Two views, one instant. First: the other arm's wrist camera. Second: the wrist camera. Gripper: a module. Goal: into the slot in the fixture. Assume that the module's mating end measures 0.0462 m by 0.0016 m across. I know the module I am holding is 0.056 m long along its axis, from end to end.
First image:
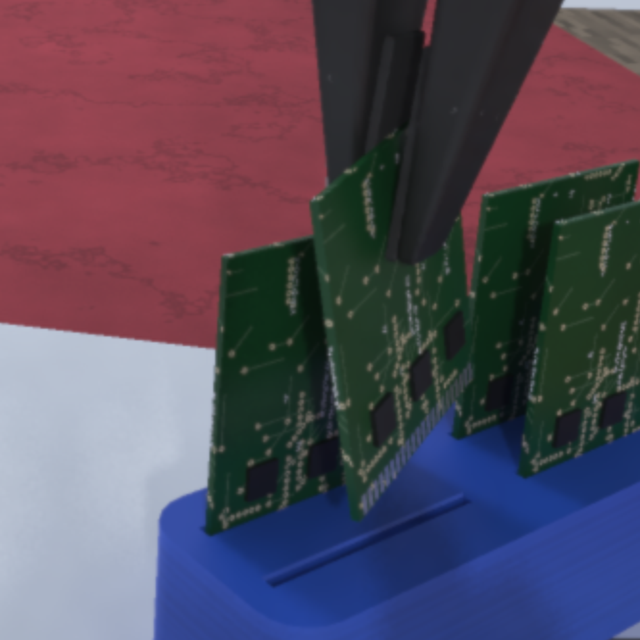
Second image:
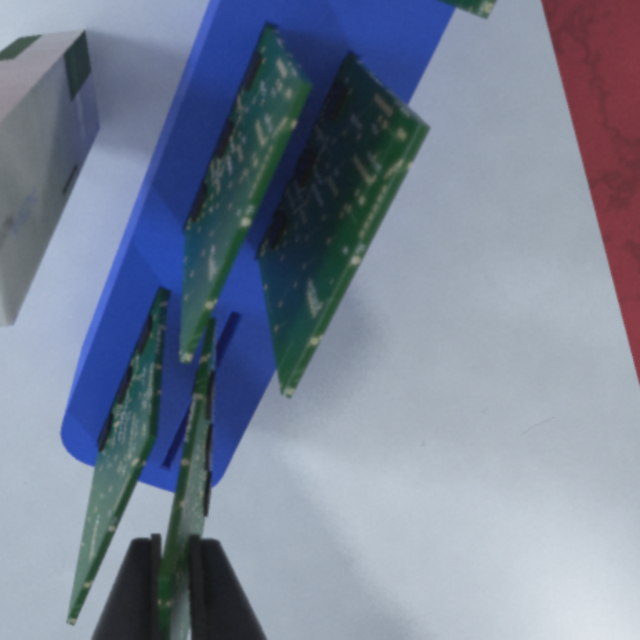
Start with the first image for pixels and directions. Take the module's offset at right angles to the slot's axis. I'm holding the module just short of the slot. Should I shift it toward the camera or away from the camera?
I should shift it toward the camera.
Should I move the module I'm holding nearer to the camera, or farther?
I should move it nearer.
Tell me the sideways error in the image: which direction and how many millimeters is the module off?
Right, 5.4 mm
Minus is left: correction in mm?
-5.4 mm
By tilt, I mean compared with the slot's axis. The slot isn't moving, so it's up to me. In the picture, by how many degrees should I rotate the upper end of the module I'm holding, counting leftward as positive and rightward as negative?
-11°
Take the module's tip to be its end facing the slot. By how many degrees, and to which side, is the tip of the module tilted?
11° to the right
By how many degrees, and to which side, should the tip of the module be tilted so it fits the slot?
11° to the left
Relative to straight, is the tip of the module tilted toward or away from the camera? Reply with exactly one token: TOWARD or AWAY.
AWAY
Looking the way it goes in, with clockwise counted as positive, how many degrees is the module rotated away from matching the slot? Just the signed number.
-19
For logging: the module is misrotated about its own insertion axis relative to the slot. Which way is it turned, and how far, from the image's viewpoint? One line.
counterclockwise 19 degrees
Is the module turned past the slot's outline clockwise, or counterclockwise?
counterclockwise
